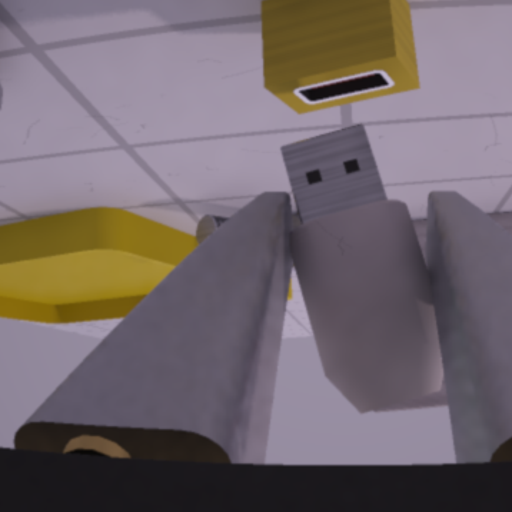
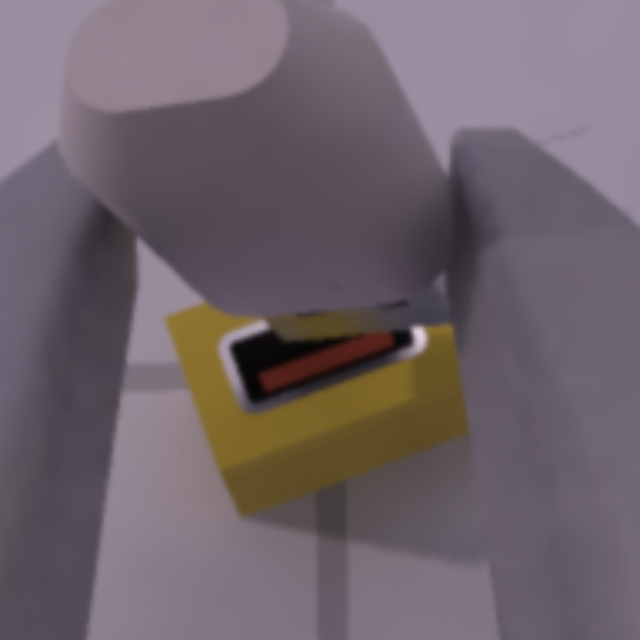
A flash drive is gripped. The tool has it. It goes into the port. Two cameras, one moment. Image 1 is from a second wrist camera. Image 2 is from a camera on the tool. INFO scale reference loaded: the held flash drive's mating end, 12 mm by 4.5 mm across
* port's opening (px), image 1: (343, 87)
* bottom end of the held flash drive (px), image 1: (322, 140)
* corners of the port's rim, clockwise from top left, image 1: (297, 90), (379, 71), (390, 84), (310, 102)
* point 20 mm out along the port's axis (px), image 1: (355, 222)
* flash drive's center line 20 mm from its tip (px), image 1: (362, 274)
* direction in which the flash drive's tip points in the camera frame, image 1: [-0.28, -0.93, 0.24]
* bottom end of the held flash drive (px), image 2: (370, 301)
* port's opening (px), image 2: (322, 344)
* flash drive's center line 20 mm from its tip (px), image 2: (283, 187)
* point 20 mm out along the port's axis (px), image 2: (301, 232)
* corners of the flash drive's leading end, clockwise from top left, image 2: (281, 278), (458, 259), (461, 324), (282, 342)
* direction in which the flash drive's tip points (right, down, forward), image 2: [0.30, 0.35, 0.89]
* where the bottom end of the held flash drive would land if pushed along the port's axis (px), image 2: (373, 340)
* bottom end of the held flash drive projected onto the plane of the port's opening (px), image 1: (318, 89)
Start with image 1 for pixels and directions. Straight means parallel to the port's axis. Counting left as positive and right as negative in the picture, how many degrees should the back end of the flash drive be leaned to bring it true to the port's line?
12°
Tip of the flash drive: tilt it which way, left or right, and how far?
12° to the right
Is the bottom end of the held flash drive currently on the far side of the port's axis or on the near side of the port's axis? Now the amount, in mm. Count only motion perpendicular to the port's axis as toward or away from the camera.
0.2 mm to the far side
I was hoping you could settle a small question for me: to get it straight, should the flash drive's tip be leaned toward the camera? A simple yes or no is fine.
Yes
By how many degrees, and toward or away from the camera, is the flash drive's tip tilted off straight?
2 degrees, away from the camera.
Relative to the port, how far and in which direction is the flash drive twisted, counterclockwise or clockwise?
It's twisted 20° clockwise.
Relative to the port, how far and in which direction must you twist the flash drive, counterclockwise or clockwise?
Twist it 20° counterclockwise.
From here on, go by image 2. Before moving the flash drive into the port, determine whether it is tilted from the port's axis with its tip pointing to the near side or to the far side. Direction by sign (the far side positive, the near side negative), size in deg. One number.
0
